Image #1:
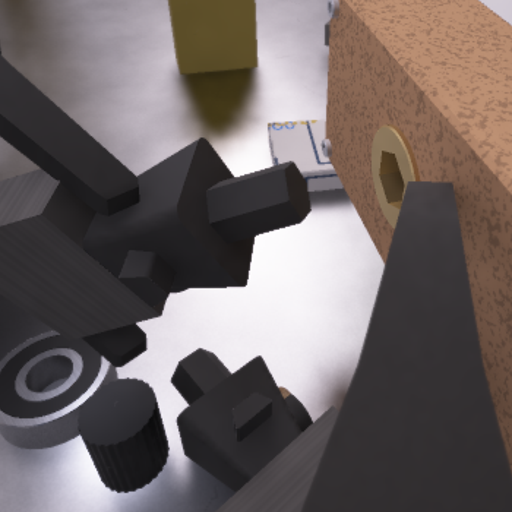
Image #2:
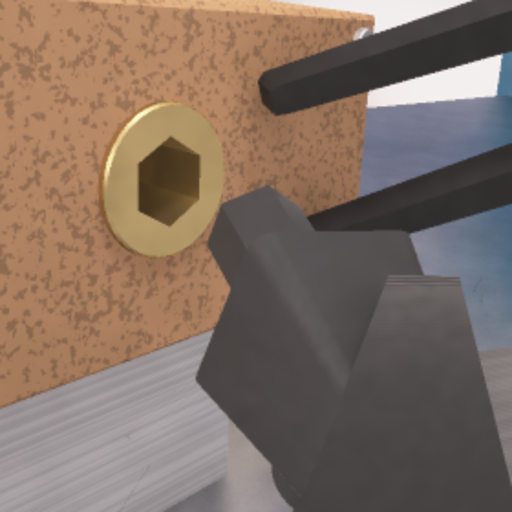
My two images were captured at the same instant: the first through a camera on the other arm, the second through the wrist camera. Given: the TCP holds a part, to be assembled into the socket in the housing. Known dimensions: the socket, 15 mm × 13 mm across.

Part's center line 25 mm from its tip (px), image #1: (196, 219)
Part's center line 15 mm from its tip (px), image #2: (294, 293)
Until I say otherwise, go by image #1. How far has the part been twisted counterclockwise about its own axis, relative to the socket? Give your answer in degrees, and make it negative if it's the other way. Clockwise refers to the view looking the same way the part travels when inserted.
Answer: 0
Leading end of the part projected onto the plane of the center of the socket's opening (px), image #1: (385, 174)
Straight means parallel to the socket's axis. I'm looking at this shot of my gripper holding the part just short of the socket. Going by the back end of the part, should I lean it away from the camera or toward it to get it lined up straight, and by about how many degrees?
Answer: Toward the camera, 32°
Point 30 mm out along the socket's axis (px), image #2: (315, 225)
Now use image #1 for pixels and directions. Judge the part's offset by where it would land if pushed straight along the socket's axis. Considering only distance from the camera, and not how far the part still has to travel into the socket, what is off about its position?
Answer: It is too far from the camera
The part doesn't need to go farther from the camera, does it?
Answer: No, it doesn't.
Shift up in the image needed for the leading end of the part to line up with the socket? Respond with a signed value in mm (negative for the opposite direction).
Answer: -1.5
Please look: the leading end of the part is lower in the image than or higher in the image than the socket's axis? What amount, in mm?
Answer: 1.5 mm higher
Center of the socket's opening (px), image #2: (170, 182)
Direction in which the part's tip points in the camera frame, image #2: [-0.49, -0.70, 0.52]
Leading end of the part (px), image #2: (252, 222)
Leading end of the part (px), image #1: (298, 190)
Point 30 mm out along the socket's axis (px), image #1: (259, 205)
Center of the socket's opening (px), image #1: (391, 179)
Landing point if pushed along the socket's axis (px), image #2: (153, 192)
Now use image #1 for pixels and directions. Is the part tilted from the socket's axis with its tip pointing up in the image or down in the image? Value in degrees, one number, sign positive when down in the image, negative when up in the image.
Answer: -5
